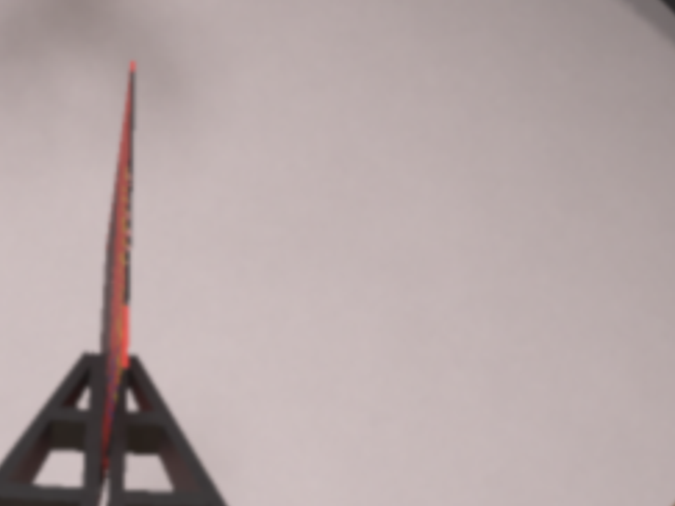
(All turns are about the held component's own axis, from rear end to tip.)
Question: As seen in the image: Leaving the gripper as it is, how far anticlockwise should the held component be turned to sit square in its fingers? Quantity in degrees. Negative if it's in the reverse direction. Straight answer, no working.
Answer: 4

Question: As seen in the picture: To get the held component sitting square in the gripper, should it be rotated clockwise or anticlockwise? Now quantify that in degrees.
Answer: anticlockwise, 4 deg

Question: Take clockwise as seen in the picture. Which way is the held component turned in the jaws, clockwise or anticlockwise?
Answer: clockwise
